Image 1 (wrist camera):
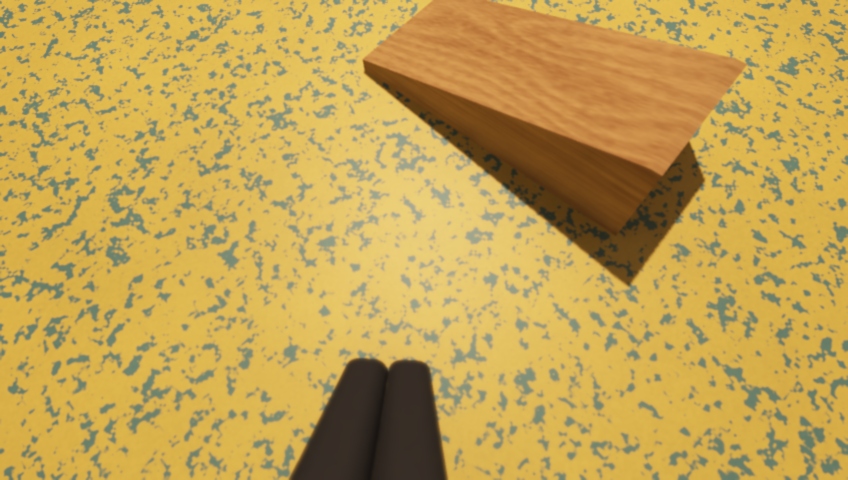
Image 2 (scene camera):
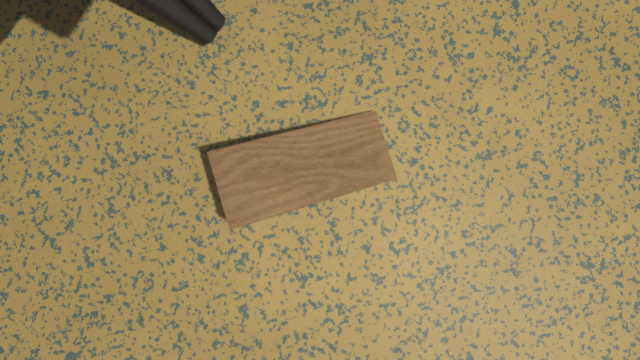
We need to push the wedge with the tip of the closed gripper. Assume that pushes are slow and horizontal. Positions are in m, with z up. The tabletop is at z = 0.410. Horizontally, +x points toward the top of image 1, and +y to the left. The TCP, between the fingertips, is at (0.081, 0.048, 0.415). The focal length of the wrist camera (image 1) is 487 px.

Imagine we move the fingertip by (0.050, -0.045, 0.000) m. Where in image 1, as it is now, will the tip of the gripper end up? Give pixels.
(620, 129)

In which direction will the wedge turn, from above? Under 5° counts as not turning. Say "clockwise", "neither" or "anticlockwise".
anticlockwise
